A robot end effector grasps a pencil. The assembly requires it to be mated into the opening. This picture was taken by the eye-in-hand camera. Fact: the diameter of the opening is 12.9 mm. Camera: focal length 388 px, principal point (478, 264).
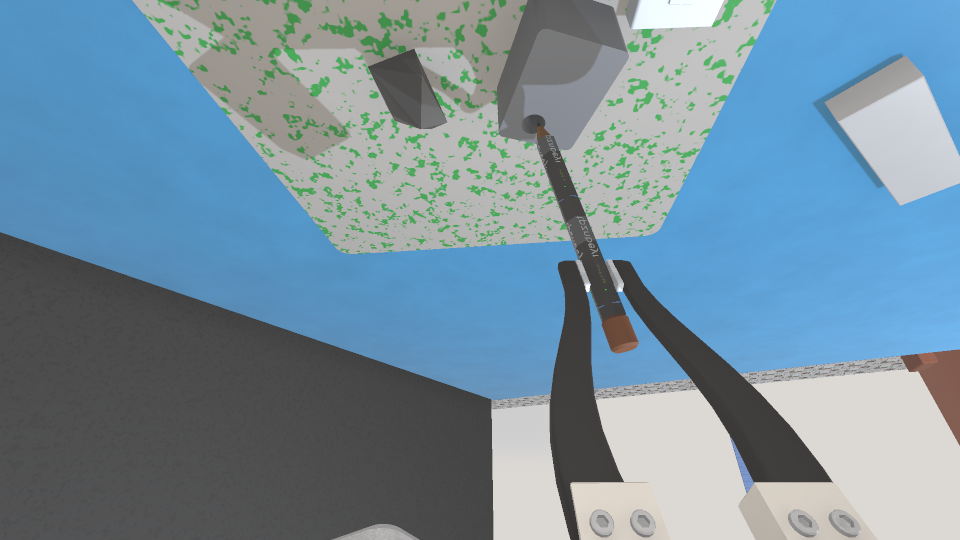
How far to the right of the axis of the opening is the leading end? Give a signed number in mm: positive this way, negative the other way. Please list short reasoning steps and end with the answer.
Leading end at (537, 123), opening at (533, 124)
Gap along the axis ≈ 1.7 mm
Pushed straight in, it lands at (537, 120)
Its miss has a component of 4.7 px to the right
Scale that way ≈ 1.91 px/mm
Offset = 4.7 / 1.91 = 2.5 mm
Answer: 2.5

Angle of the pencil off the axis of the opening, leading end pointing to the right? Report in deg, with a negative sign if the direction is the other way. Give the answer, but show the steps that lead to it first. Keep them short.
Leading end at (537, 123)
50 mm back along its center line: (566, 195)
If it were straight, that would be at (546, 197)
The difference has a component of 20.3 px to the right
At about 2.19 px/mm, that's 20.3 / 2.19 = 9.3 mm
Its back end leans asin(9.3 / 50) = 11° that way, so its leading end points to the left
Answer: -11

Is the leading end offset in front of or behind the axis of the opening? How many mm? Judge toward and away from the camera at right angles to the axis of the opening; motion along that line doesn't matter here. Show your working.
Leading end at (537, 123), opening at (533, 124)
Gap along the axis ≈ 1.7 mm
Pushed straight in, it lands at (537, 120)
Its miss has a component of 2.7 px toward the viewer
Scale that way ≈ 1.5 px/mm
Offset = 2.7 / 1.5 = 1.8 mm
Answer: In front, 1.8 mm

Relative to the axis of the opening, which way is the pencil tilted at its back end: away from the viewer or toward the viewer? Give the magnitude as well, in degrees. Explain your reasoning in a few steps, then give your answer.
Leading end at (537, 123)
50 mm back along its center line: (566, 195)
If it were straight, that would be at (546, 197)
The difference has a component of 2.8 px away from the viewer
At about 1.36 px/mm, that's 2.8 / 1.36 = 2.1 mm
Its back end leans asin(2.1 / 50) = 2° that way, so its leading end points toward the viewer
Answer: Away, 2°

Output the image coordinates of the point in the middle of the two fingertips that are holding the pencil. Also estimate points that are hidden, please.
(592, 263)

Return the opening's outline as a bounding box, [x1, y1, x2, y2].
[521, 114, 545, 133]

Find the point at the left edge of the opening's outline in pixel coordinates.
(521, 126)

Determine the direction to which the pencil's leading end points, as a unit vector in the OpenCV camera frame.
[-0.19, -0.85, 0.48]

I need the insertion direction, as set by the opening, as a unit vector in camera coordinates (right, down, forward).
[0.00, -0.87, 0.49]

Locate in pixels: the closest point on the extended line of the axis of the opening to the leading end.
(533, 126)
